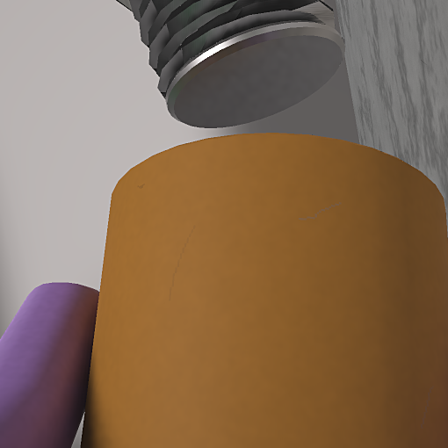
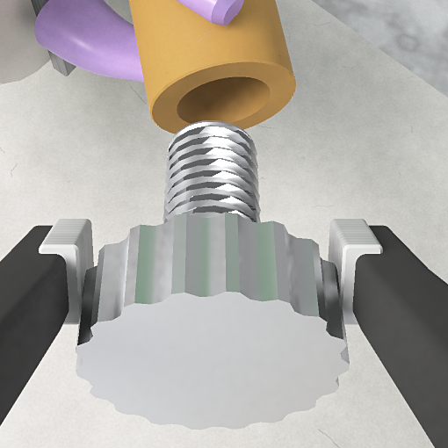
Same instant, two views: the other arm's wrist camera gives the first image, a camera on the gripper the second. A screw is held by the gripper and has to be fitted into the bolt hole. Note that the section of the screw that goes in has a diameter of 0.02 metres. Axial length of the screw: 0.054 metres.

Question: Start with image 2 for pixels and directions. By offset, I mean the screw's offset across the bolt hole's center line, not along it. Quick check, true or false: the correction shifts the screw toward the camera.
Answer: False

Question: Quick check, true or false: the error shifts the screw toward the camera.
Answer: True

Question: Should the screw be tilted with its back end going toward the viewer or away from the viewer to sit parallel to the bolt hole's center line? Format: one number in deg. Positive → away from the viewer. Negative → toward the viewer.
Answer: 22

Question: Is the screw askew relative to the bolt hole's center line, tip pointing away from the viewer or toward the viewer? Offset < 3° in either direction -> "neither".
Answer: Away

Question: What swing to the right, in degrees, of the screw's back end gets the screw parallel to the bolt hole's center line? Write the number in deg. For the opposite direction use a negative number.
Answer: 8

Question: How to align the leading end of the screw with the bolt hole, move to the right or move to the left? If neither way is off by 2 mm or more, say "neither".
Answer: Right
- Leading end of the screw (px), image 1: (258, 86)
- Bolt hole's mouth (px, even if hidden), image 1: (277, 217)
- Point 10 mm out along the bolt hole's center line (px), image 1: (279, 133)
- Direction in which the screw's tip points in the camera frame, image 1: [0.33, 0.93, -0.18]
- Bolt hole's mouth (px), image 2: (223, 102)
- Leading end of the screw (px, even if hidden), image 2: (211, 151)
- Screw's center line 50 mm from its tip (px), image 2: (211, 349)
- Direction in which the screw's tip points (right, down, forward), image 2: [0.00, -0.79, 0.61]
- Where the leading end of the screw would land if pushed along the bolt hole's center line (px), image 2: (201, 101)
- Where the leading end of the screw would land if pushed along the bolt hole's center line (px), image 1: (254, 194)

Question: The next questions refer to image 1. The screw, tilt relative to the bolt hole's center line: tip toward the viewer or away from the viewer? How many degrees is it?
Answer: Away, 11°
